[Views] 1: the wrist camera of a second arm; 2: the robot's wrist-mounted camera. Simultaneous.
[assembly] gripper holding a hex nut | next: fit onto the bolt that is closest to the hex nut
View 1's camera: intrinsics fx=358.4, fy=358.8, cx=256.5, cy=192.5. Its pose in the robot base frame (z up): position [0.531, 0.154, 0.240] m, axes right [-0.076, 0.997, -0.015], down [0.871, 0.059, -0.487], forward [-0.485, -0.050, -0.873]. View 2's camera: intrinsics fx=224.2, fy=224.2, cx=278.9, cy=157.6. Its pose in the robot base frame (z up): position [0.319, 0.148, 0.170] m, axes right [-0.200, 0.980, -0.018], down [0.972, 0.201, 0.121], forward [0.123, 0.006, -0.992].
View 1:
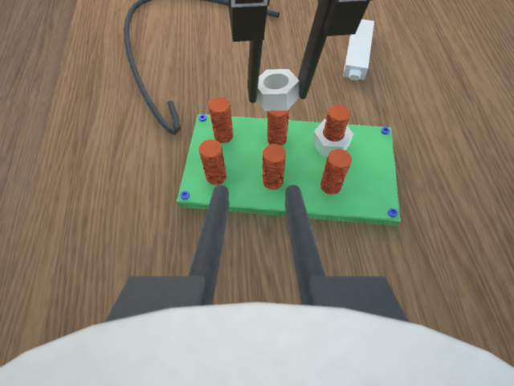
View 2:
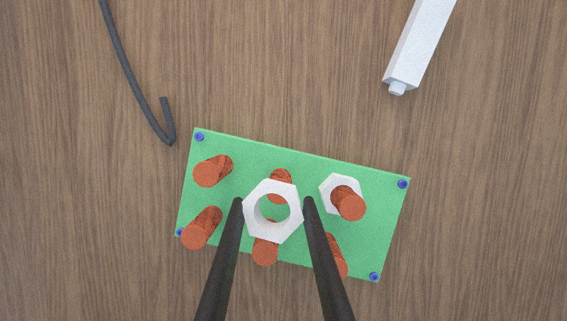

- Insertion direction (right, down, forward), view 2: [0.02, -0.12, 0.99]
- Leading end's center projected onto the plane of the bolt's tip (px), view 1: x=276, y=112
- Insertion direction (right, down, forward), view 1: [0.02, 0.49, 0.87]
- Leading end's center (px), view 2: x=275, y=206
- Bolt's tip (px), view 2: x=279, y=191
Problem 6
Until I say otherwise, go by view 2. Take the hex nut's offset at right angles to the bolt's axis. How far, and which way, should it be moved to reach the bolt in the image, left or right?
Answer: 2 mm right
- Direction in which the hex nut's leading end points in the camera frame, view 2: [0.10, 0.03, 0.99]
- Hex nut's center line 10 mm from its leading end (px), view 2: x=272, y=210
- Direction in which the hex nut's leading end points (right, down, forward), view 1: [0.11, 0.60, 0.79]
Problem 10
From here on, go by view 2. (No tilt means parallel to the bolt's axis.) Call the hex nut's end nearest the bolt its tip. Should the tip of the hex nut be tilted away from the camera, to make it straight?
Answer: No
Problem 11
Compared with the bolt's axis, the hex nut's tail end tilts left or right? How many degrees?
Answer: 5° left
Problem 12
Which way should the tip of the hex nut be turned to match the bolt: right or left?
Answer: Left
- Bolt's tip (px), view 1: x=278, y=108
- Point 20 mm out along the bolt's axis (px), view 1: x=279, y=87
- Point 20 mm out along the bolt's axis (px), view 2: x=278, y=203
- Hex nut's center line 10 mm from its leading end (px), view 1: x=276, y=85
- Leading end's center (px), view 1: x=277, y=98
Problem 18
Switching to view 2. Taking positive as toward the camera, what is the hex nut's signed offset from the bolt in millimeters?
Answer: -4 mm
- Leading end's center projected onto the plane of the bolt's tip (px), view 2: x=276, y=198
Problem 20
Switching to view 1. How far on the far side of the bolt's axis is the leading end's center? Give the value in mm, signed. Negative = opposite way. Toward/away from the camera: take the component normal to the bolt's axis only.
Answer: -4
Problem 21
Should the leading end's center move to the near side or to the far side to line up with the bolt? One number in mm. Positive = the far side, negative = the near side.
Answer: 4
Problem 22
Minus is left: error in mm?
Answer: -1 mm
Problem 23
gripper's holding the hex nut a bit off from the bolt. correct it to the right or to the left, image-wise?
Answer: to the right
